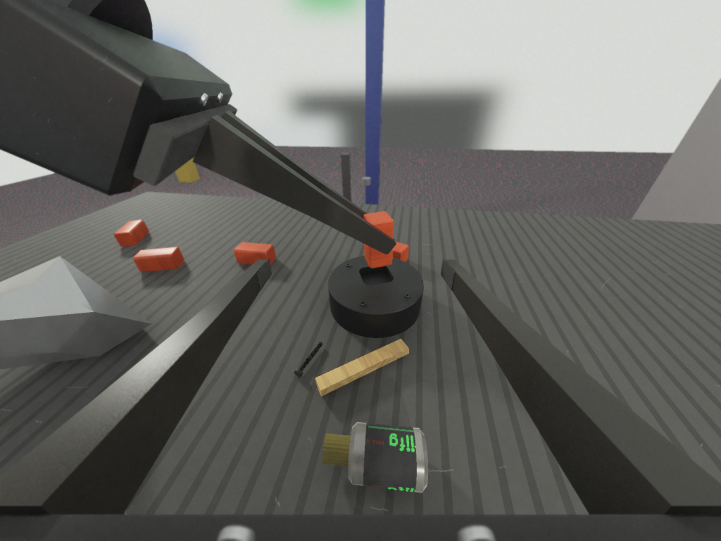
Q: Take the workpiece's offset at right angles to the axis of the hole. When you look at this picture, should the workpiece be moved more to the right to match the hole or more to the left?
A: left
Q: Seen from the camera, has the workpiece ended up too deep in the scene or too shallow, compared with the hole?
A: Too shallow
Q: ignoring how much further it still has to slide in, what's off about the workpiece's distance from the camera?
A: it's too close
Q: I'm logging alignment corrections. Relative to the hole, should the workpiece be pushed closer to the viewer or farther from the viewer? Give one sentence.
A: It should be pushed farther from the viewer.
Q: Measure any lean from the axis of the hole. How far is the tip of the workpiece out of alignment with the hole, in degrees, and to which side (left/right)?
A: 2 degrees, right
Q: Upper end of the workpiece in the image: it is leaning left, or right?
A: left
